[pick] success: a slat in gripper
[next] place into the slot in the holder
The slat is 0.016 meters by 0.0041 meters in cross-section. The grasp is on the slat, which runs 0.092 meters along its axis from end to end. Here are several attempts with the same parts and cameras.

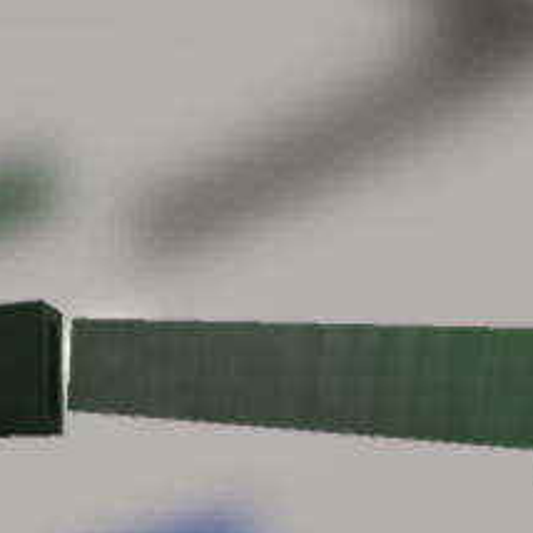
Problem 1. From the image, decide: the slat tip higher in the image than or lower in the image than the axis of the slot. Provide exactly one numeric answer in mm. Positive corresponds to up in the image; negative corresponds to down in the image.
+0.6
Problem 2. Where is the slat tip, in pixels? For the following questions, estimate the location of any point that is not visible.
[73, 365]

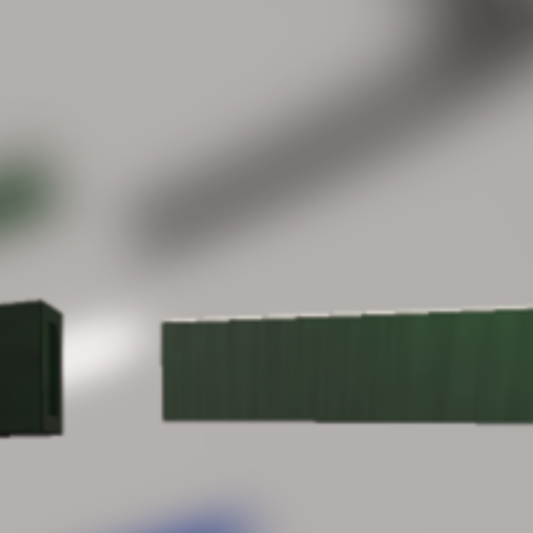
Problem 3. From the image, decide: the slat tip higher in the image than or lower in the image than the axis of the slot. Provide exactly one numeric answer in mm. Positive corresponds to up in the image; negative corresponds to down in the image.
-1.3
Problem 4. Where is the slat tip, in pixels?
[163, 370]
